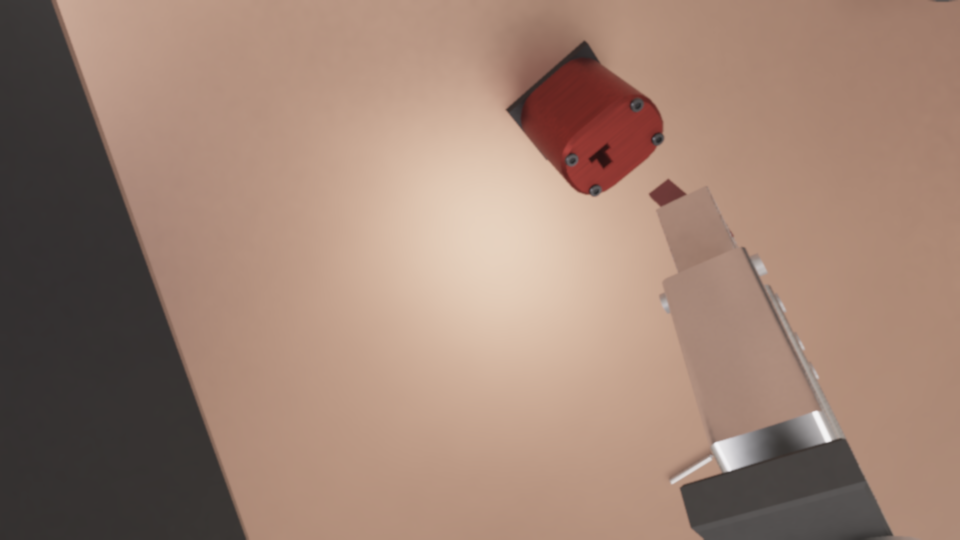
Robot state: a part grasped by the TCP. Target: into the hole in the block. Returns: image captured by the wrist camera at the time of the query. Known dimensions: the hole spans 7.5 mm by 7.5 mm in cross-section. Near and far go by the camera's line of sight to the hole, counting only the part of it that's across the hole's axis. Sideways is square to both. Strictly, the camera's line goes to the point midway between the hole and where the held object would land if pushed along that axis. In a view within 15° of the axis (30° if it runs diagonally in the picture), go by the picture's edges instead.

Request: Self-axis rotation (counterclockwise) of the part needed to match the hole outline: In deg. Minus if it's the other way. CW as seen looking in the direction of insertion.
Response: 2.0
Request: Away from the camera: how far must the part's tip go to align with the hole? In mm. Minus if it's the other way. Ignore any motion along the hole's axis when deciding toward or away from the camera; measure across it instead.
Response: -0.5
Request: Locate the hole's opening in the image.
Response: (603, 158)
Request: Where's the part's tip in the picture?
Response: (662, 193)
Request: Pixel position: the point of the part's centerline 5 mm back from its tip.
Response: (671, 201)
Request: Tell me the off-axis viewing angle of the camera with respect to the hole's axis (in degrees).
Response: 38.4 degrees
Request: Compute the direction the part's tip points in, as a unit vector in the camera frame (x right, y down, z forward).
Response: [-0.29, -0.56, 0.77]
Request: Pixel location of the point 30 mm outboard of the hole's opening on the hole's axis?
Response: (648, 202)
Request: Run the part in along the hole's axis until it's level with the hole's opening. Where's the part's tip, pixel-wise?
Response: (613, 149)
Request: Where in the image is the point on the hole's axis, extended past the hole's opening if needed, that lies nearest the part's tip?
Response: (650, 203)
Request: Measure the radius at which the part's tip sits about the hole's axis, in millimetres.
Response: 4.5 mm
